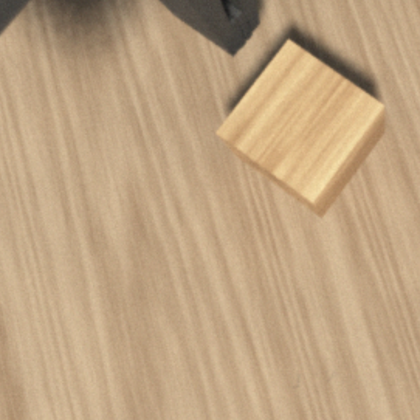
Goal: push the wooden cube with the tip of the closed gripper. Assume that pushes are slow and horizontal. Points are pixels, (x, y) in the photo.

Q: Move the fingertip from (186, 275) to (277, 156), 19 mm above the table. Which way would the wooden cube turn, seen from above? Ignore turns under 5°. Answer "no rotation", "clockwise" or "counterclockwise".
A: no rotation
